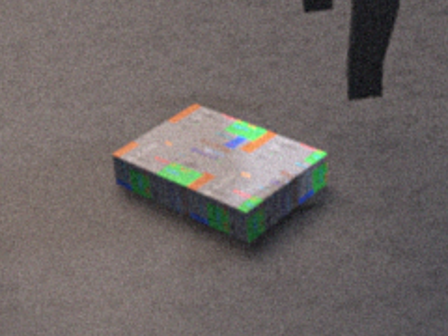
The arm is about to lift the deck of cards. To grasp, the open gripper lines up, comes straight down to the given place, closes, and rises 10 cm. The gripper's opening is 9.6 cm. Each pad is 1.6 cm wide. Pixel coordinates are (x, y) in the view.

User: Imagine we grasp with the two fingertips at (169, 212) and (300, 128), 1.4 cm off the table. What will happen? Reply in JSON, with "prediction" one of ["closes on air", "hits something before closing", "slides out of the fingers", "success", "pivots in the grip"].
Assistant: {"prediction": "success"}
